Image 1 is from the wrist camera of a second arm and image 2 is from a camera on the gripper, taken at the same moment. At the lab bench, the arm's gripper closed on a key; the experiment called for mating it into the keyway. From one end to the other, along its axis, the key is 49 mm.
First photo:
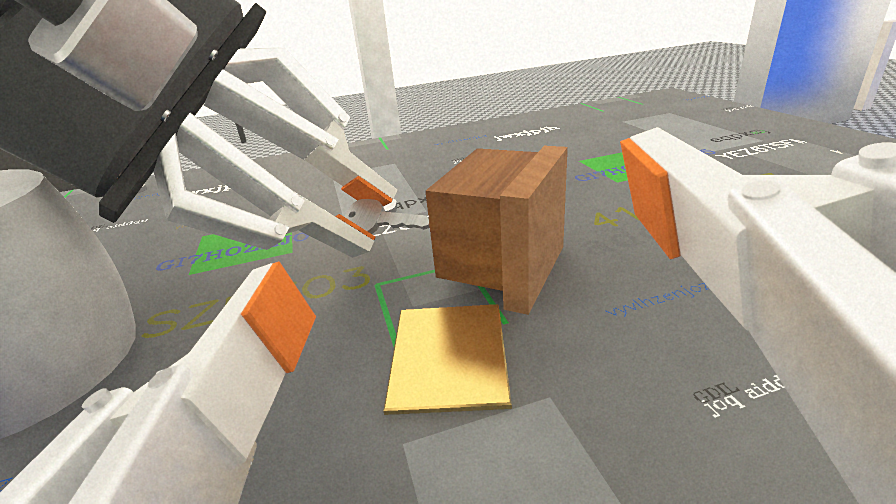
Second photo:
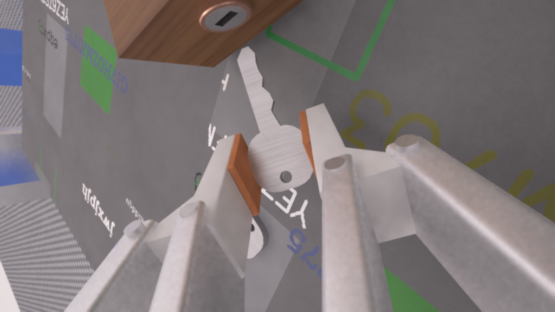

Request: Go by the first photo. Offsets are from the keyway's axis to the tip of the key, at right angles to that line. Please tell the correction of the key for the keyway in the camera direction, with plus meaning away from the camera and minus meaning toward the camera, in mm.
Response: -5.0 mm
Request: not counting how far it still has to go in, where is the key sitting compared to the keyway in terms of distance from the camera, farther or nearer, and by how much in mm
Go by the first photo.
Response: farther, 5.0 mm
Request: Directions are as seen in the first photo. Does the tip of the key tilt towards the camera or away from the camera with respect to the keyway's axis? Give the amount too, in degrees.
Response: towards, 1°
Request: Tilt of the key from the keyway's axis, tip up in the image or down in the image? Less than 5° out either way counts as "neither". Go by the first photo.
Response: neither
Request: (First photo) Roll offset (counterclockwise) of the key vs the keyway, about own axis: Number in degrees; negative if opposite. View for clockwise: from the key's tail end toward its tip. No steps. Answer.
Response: -30
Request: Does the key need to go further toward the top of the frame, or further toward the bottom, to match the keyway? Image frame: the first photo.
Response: Further toward the top
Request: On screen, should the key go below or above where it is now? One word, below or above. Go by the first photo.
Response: above
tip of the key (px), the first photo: [430, 224]
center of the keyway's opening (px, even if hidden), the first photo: [443, 214]
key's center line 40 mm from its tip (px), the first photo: [361, 217]
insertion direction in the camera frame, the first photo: [0.90, 0.15, -0.42]
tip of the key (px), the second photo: [246, 48]
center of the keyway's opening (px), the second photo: [226, 18]
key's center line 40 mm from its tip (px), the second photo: [282, 161]
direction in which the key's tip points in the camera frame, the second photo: [-0.30, -0.95, 0.05]
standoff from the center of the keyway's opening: 8.6 mm
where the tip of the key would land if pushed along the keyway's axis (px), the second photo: [239, 25]
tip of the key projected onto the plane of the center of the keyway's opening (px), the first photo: [446, 226]
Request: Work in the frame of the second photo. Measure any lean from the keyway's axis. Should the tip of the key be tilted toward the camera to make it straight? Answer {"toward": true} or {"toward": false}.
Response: {"toward": false}
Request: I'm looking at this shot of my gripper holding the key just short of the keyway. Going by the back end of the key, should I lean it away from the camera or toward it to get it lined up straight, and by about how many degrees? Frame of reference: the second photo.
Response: Toward the camera, 2°
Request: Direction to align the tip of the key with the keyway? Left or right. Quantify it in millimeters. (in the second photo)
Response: left, 3.5 mm
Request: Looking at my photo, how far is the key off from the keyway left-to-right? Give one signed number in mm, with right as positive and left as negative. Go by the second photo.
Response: +3.5 mm
